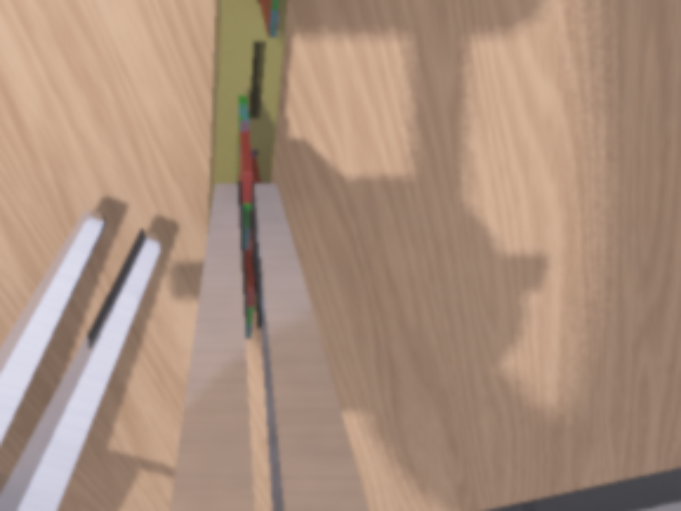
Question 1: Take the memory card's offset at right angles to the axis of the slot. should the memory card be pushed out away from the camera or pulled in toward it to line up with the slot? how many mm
pulled in toward the camera, 6.6 mm
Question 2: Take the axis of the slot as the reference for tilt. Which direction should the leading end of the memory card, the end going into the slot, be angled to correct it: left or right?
left
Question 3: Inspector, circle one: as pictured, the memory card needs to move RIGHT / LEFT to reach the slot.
Right
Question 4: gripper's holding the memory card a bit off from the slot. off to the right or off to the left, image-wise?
to the left
